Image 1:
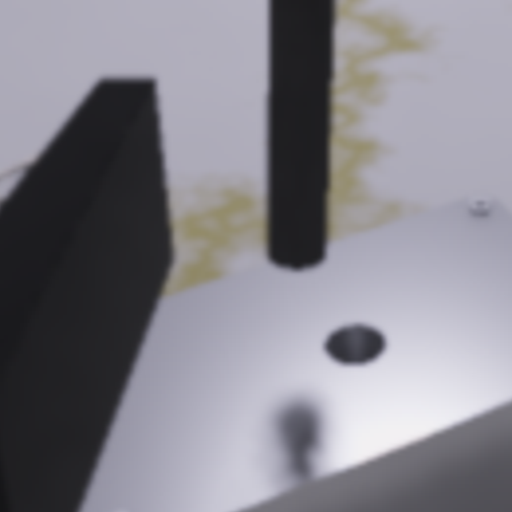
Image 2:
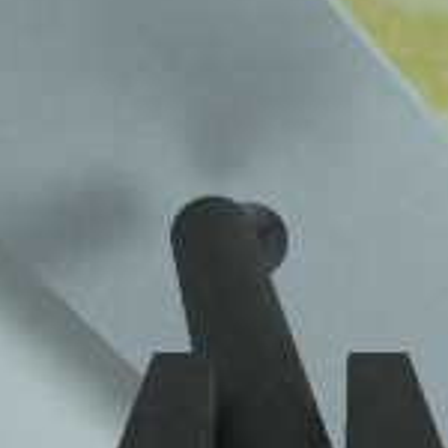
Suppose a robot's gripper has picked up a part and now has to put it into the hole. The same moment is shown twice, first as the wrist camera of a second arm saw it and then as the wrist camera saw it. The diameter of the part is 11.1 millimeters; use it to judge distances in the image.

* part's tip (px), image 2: [211, 236]
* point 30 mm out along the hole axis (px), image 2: [249, 310]
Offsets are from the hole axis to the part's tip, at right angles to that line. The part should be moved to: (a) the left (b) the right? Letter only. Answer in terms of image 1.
b
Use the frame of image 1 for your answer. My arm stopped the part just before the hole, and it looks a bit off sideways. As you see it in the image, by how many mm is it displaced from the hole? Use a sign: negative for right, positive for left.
+9.6 mm
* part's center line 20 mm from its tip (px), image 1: [298, 156]
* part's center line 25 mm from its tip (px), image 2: [232, 311]
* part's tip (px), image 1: [296, 254]
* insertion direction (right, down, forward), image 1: [0.01, 0.81, 0.58]
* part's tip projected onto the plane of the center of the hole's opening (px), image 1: [306, 354]
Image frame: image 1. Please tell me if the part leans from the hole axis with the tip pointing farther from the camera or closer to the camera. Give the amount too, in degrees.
5° closer
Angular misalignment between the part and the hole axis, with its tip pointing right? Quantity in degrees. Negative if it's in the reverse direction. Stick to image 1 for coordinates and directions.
-5
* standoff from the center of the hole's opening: 24.6 mm
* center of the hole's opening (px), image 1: [355, 344]
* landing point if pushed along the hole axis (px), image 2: [215, 187]
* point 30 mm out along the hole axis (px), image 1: [347, 220]
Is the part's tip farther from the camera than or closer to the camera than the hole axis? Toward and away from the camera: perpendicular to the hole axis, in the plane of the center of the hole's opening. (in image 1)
closer
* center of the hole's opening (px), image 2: [248, 242]
